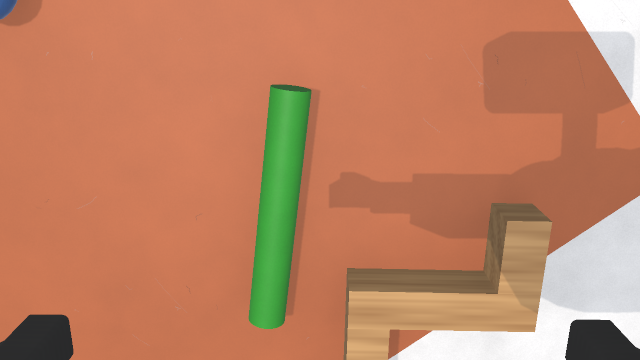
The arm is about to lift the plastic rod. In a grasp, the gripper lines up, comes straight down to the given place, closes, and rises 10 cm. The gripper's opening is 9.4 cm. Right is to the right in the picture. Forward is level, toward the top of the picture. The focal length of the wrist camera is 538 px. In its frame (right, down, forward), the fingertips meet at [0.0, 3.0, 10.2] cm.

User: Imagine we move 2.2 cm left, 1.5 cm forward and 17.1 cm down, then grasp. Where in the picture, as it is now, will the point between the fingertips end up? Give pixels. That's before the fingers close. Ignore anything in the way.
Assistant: [276, 107]

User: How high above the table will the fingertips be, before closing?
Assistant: 0.9 cm

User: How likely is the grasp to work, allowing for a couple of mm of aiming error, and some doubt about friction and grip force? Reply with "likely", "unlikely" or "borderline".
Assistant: likely

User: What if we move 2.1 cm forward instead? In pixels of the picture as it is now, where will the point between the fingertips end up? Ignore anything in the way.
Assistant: [319, 234]

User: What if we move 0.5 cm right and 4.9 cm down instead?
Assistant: [339, 235]

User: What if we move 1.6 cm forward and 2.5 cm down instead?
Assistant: [321, 209]

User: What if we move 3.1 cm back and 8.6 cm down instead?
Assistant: [321, 275]
